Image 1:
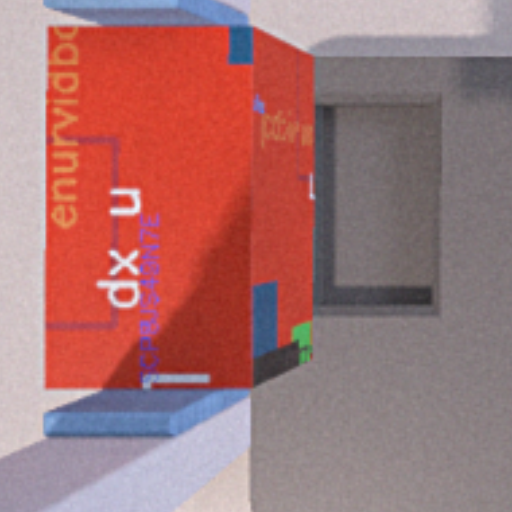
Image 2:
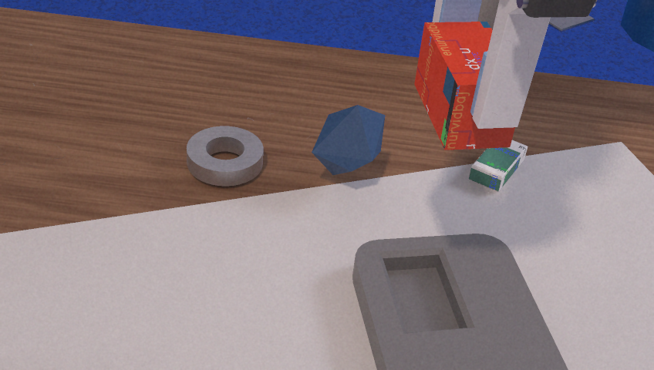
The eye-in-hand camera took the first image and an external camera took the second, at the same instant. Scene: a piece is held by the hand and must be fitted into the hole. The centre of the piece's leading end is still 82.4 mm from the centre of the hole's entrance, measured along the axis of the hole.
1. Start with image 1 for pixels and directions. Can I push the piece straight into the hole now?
Yes. It's lined up and straight, so push it straight in.
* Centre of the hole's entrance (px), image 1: (370, 204)
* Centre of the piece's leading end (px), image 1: (227, 207)
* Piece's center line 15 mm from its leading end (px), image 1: (182, 206)
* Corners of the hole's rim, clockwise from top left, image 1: (311, 103), (431, 103), (430, 306), (310, 306)
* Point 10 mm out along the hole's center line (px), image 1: (359, 204)
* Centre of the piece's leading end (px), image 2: (460, 114)
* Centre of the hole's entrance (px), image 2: (424, 288)
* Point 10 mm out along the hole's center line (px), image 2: (428, 269)
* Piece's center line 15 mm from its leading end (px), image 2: (468, 76)
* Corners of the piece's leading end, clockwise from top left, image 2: (414, 84), (474, 82), (510, 147), (444, 150)
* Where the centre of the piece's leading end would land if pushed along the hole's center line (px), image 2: (423, 289)
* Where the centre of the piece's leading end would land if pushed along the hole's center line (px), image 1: (369, 206)
